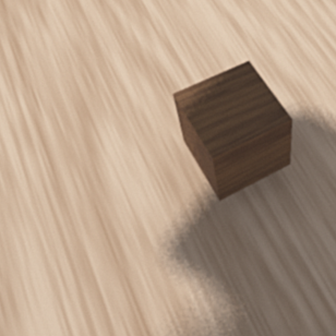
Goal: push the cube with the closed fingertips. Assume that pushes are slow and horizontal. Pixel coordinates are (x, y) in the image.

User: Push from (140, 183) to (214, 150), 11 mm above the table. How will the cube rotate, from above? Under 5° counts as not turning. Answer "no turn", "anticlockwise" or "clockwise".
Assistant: no turn
